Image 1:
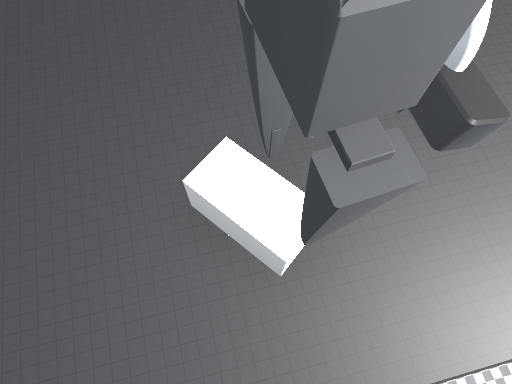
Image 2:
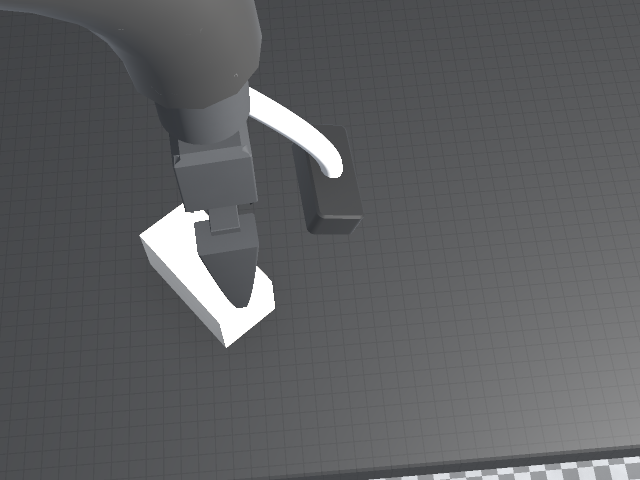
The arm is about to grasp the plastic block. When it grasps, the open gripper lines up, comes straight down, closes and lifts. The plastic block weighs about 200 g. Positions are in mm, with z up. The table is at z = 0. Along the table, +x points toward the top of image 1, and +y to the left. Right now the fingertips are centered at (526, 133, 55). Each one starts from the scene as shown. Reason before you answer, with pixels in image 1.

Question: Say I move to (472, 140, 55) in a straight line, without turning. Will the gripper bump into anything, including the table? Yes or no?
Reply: Path of the gripper's tip: (288, 194) to (279, 273)
Height above the table: 55 mm to 55 mm
Nothing is in the way.
Answer: No

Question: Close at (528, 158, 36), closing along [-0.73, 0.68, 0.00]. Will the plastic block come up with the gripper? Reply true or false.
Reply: Open fingertips: (222, 231) and (279, 175)
Their height above the table: 36 mm
Way in: clear.
The fingers overlap it by 13 mm from their tips.
Width at the pads: 48 mm
Once gripped, the pads press on it about 5° from head-on.
Weight: about 200 g
Center of mass: (253, 207), 3 mm horizontally from the middle of where it's gripped
The pads can hold that.
Answer: true

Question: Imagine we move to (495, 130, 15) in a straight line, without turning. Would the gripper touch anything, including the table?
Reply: Path of the gripper's tip: (288, 194) to (287, 252)
Height above the table: 55 mm to 15 mm
After 9 mm, a finger hits the plastic block at (269, 168).
Answer: Yes.

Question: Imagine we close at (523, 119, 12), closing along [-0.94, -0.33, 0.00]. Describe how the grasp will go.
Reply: Open fingertips: (286, 185) and (315, 255)
Their height above the table: 12 mm
Way in: clear.
The fingers overlap it by 36 mm from their tips.
They meet a corner or a slope.
That's too steep for friction to hold.
Answer: It slips out as the fingers close.

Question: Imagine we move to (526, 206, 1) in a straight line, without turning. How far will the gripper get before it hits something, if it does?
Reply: Path of the gripper's tip: (288, 194) to (192, 220)
Height above the table: 55 mm to 1 mm
After 10 mm, a finger hits the plastic block at (296, 238).
Answer: About 10 mm
